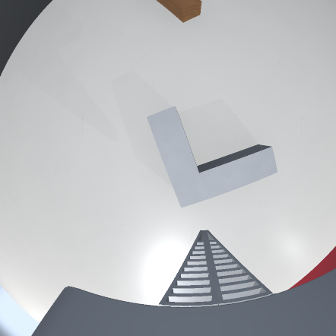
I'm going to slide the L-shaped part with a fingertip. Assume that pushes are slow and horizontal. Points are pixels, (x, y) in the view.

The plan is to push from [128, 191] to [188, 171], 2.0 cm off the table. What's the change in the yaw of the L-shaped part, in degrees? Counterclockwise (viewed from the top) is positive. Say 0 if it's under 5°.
0
